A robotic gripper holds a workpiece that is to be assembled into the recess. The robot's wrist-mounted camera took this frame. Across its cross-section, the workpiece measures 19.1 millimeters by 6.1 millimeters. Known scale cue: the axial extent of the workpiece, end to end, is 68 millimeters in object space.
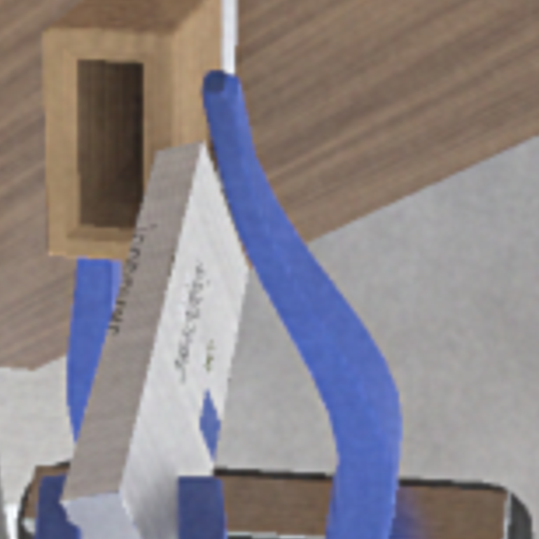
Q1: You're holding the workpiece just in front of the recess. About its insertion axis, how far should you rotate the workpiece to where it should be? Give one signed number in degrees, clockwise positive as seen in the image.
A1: +17.5°
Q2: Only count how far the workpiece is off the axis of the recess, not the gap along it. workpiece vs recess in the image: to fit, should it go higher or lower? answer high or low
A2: high
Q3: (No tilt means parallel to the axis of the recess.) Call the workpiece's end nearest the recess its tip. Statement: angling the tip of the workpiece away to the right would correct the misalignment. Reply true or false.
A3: true
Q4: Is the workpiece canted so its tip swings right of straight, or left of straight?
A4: Left
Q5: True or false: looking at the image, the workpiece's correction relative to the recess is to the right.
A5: False
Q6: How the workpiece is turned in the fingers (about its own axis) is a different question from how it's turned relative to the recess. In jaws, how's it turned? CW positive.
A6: -19.9°
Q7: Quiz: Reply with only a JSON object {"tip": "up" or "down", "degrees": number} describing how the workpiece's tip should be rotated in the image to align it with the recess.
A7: {"tip": "down", "degrees": 14.0}
